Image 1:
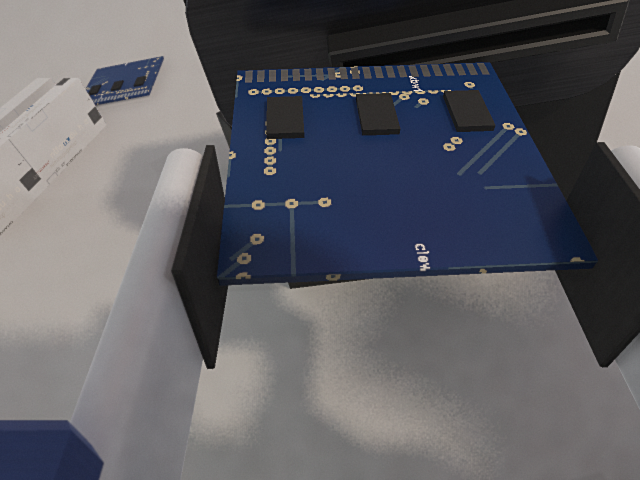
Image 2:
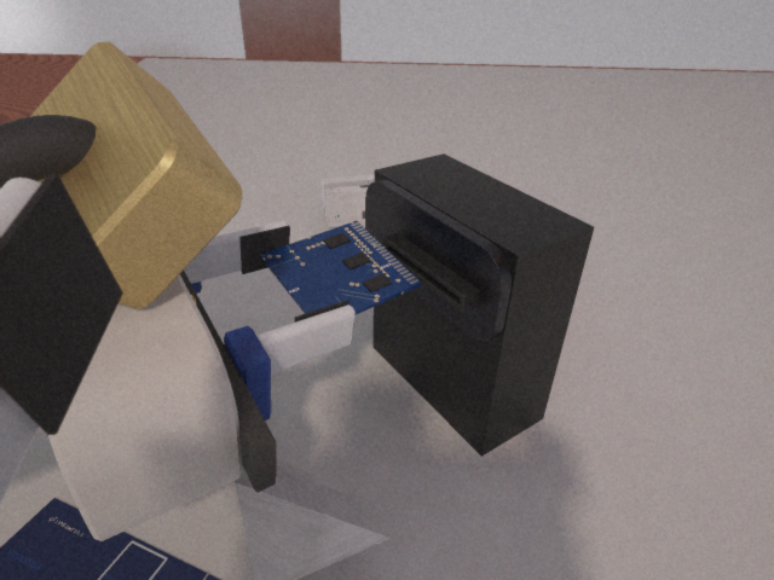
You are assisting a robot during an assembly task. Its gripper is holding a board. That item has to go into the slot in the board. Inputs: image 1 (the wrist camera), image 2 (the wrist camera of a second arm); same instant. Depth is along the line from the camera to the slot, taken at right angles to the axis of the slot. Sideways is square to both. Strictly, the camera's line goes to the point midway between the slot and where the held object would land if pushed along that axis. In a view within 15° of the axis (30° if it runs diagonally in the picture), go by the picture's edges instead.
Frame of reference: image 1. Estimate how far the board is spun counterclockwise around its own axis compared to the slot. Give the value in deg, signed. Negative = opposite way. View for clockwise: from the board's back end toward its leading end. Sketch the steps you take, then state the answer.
Across its leading end, its midline runs from [240, 74] to [486, 66]
Matched to the slot, that would run from [244, 92] to [490, 46]
So it's rolled about 10° clockwise
=> -10

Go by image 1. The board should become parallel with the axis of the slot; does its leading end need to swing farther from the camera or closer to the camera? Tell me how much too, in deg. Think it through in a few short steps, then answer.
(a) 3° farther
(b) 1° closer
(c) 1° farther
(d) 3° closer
If it were straight, the board would be seen about 28° from end-on
It's seen about 31° from end-on
Its back end leans 31 - 28 = 3° farther from the camera, so its leading end points closer to the camera
=> a

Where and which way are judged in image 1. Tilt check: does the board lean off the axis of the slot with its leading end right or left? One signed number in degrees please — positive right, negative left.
0

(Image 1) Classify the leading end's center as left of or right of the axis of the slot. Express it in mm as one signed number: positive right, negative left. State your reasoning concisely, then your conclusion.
Leading end at [364, 70], slot at [472, 48]
Gap along the axis ≈ 1.8 mm
Pushed straight in, it lands at [363, 64]
Its miss has a component of 109.0 px left
Scale that way ≈ 6.08 px/mm
Offset = 109.0 / 6.08 = 17.9 mm
=> -17.9
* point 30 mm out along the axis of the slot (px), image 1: [529, 155]
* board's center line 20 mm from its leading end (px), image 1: [380, 143]
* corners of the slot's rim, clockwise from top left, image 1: [342, 64], [612, 15], [607, 31], [344, 77]
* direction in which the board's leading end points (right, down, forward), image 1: [-0.05, -0.78, 0.63]
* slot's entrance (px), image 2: [419, 272]
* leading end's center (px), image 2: [387, 251]
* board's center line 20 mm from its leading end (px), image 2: [343, 268]
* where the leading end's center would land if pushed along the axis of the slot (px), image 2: [391, 249]

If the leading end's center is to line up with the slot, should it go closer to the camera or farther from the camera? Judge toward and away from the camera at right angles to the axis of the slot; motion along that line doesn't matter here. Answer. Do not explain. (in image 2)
closer
